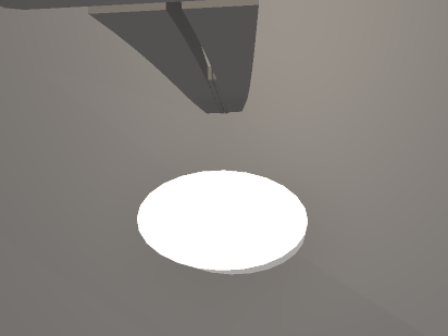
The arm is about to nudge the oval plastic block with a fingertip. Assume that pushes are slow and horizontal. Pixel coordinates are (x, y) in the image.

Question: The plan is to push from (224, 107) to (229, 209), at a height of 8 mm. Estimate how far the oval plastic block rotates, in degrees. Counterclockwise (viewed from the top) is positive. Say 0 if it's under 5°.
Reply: 0
